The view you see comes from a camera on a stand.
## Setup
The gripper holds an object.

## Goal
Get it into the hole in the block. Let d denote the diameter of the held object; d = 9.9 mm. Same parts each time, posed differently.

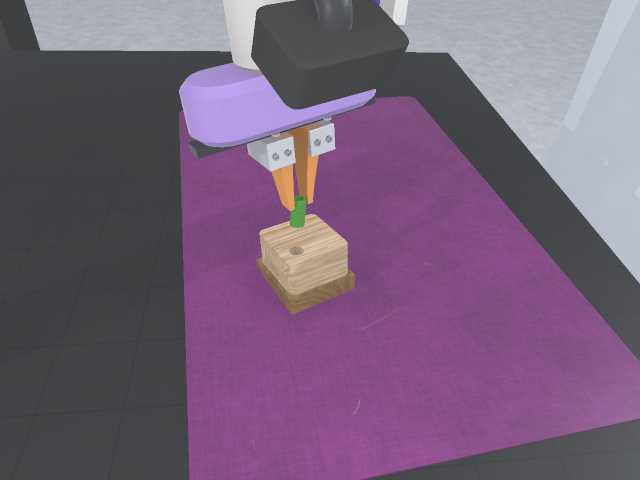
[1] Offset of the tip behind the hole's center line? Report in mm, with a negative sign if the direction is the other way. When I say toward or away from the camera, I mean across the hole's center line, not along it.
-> 3.7

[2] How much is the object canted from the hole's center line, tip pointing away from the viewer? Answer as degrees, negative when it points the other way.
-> -4

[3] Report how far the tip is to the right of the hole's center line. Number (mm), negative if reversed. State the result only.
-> 1.6

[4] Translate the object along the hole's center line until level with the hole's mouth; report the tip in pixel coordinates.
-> [298, 247]

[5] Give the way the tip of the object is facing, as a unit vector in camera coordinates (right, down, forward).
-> [-0.08, 0.86, 0.50]

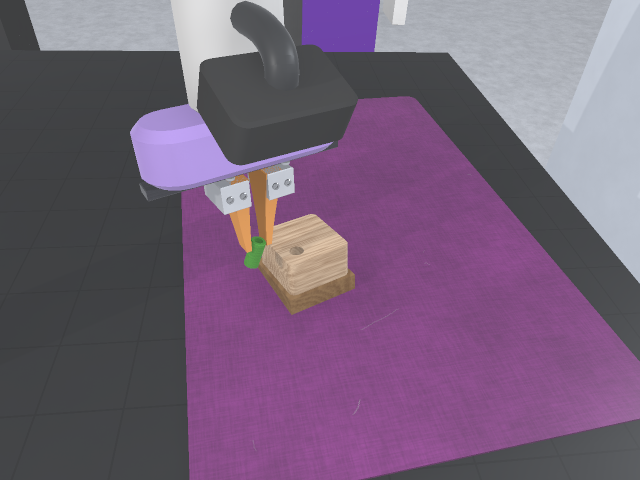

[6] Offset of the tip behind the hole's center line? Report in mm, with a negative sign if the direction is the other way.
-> -12.5

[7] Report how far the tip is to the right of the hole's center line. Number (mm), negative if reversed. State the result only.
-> -30.8

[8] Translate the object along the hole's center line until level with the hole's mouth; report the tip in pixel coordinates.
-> [251, 266]

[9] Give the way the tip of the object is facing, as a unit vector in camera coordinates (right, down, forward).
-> [-0.32, 0.80, 0.51]

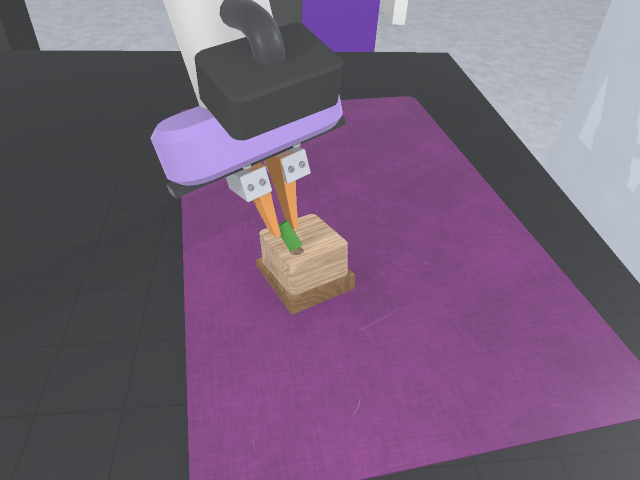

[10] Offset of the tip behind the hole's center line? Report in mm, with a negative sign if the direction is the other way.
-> 0.0

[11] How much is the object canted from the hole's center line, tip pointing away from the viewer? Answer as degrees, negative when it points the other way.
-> -21

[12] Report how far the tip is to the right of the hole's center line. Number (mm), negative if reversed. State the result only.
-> -0.1

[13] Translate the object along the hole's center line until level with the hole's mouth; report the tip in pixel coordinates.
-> [296, 250]

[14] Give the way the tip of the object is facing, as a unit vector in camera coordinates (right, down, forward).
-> [0.51, 0.83, 0.23]

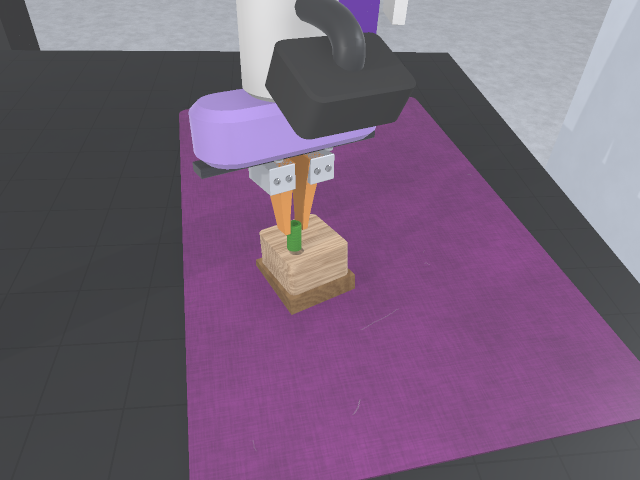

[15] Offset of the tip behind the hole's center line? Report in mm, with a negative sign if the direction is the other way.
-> 1.0

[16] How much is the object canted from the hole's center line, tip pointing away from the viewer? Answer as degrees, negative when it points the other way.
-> -1

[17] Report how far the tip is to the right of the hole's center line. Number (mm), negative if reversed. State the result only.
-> -1.3

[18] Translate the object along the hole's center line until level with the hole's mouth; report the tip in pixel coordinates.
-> [294, 250]

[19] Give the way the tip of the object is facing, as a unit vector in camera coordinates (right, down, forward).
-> [-0.01, 0.84, 0.55]

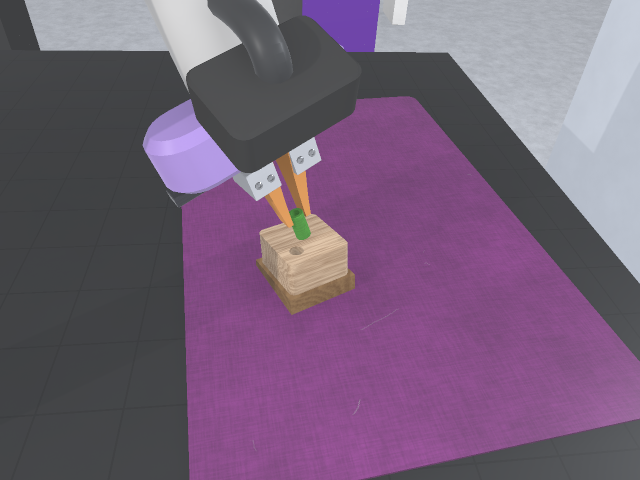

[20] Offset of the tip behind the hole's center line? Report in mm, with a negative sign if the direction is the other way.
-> -8.4

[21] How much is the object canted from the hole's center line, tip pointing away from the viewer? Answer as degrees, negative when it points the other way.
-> 9

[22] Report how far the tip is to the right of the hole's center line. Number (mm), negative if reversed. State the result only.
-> 5.3

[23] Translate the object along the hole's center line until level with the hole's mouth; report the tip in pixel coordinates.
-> [304, 257]

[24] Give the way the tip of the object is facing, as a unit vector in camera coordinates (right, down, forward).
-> [0.25, 0.69, 0.67]

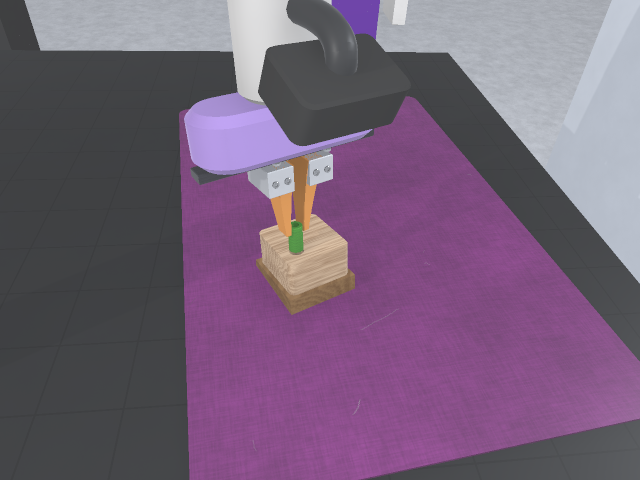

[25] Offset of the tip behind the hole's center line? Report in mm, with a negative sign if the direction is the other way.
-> 0.0

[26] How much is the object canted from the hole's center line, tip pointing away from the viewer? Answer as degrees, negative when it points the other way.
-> 0

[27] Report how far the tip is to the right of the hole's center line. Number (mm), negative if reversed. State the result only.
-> 0.0

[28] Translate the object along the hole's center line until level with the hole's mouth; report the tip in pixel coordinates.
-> [296, 250]

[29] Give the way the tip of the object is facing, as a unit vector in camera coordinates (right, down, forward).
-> [0.02, 0.83, 0.56]

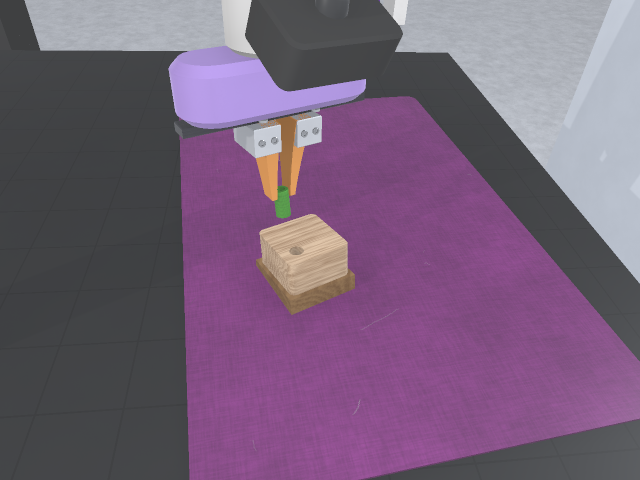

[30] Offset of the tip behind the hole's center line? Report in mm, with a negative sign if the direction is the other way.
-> 7.8

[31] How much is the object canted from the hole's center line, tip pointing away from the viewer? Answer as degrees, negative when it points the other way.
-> -1

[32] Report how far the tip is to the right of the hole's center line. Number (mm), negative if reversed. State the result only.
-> -7.0

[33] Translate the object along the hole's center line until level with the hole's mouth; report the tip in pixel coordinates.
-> [285, 245]

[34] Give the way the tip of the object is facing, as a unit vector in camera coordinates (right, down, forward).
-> [0.06, 0.83, 0.55]

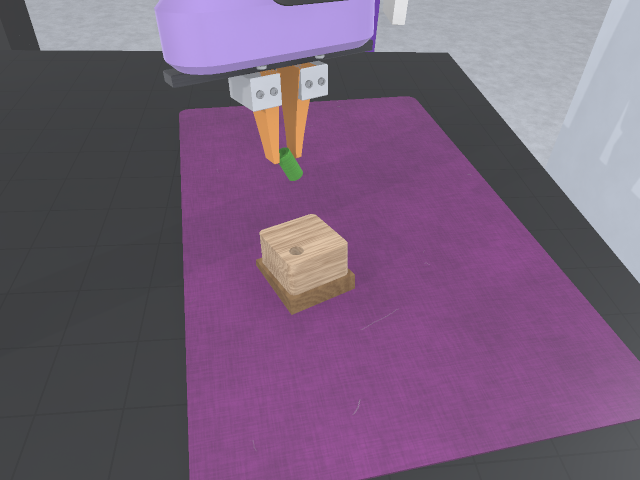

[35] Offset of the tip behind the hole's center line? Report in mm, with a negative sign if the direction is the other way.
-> -0.6

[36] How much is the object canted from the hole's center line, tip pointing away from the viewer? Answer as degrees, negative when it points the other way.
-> 14

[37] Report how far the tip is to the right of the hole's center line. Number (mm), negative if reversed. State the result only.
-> 2.3

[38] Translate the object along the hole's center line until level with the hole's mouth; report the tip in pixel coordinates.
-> [299, 251]

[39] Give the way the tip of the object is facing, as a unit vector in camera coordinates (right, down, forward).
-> [0.39, 0.59, 0.70]
